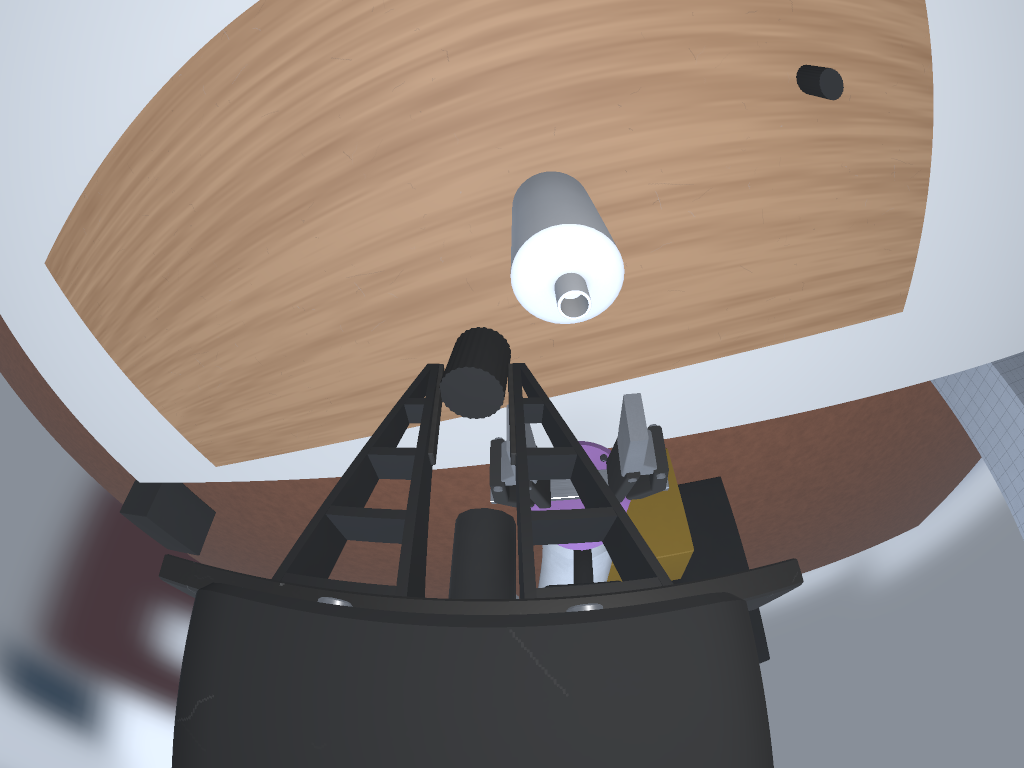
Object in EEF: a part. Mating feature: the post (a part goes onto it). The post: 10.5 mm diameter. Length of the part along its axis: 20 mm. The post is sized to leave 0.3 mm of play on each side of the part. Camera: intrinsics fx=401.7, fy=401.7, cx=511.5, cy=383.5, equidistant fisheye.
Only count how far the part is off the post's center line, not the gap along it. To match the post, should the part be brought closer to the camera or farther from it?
Closer

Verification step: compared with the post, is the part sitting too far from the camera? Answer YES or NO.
YES

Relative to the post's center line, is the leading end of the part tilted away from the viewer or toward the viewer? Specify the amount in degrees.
7 degrees away

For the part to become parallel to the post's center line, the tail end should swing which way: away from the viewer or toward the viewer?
away

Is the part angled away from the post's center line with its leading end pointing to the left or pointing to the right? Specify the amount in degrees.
4 degrees right

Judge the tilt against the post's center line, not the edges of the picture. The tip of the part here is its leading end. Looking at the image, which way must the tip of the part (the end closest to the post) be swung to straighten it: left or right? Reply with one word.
left

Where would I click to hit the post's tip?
[574, 305]

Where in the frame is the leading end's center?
[482, 352]

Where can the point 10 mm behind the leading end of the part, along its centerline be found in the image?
[477, 371]

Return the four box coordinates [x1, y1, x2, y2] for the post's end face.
[557, 290, 591, 319]

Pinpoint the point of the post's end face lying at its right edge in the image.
[591, 305]

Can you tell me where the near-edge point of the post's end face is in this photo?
[575, 290]

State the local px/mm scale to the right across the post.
3.3

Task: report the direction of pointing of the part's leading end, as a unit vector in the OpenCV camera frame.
[0.08, -0.60, 0.80]

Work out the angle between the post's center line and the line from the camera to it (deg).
33

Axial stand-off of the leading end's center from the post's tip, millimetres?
12 mm

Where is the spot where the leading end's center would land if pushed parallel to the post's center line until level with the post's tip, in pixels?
[485, 328]

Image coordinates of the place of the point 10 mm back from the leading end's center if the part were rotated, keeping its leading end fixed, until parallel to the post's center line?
[480, 375]
